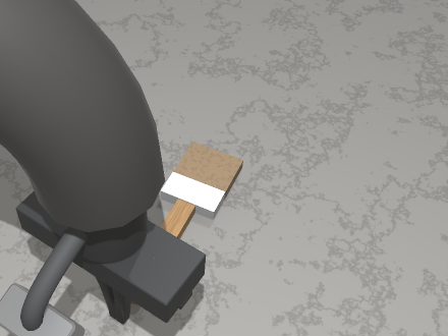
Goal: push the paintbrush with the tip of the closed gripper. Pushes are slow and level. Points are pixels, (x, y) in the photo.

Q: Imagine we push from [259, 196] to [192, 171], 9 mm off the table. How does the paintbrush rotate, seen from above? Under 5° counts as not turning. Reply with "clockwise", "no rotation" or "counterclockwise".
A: counterclockwise
